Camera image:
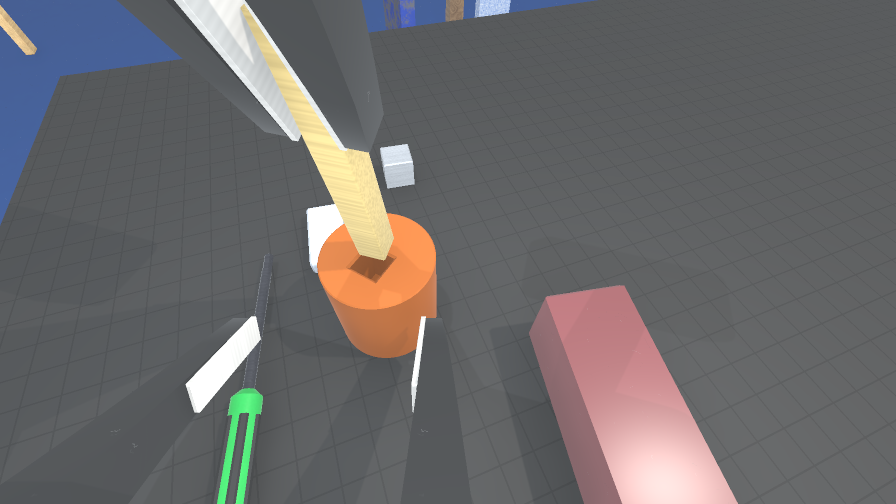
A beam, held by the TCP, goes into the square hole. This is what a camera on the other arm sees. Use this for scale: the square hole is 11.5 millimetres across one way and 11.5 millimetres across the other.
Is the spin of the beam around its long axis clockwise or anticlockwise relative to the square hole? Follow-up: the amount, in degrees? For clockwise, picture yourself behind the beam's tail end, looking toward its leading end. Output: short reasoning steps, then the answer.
Across its leading end, its midline runs from (363, 242) to (389, 248)
Matched to the square hole, that would run from (365, 239) to (388, 251)
So it's rolled about 14° anticlockwise
So: 14° anticlockwise
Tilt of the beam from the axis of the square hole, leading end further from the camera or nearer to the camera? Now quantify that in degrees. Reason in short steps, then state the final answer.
If it were straight, the beam would be seen about 38° from end-on
It's seen about 33° from end-on
Its tail end leans 38 - 33 = 5° nearer to the camera, so its leading end points further from the camera
So: 5° further
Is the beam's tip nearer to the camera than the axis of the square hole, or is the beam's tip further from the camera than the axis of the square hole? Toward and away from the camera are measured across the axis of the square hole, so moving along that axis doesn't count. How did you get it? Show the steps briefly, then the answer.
Leading end at (376, 245), square hole at (371, 262)
Gap along the axis ≈ 5.0 mm
Pushed straight in, it lands at (378, 253)
Its miss has a component of 6.5 px further from the camera
Scale that way ≈ 2.2 px/mm
Offset = 6.5 / 2.2 = 3.0 mm
So: Further
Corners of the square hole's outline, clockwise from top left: (368, 244), (394, 257), (375, 280), (349, 266)
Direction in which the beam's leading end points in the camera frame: [0.02, 0.48, 0.88]
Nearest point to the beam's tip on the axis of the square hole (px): (369, 254)
